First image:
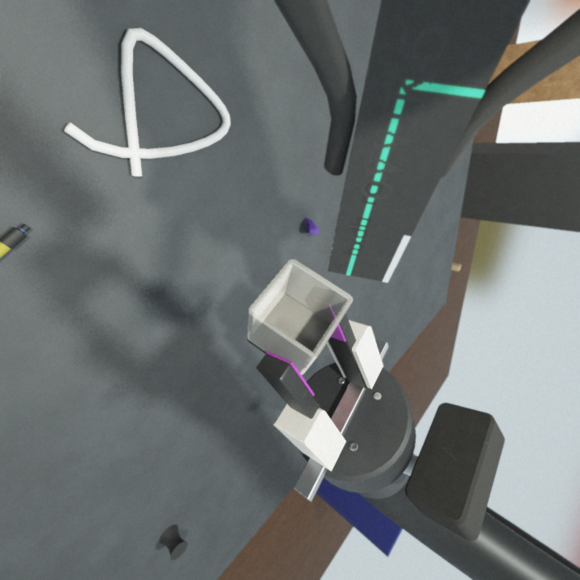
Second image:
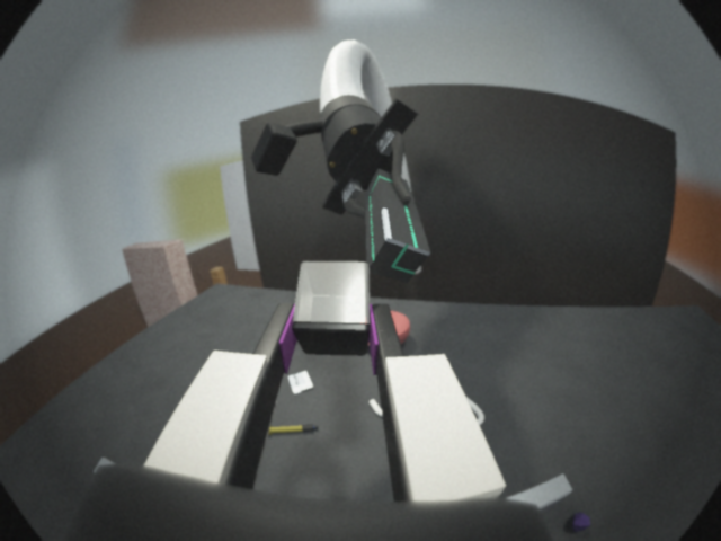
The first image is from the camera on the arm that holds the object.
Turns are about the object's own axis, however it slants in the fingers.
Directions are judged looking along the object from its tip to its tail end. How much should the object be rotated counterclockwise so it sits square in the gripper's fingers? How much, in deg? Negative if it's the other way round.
-10.6

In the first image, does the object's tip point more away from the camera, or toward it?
Away

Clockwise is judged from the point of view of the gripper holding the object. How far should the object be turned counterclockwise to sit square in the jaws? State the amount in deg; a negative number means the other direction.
10.6

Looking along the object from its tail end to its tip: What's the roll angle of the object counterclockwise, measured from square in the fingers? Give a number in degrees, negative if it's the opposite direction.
-10.6
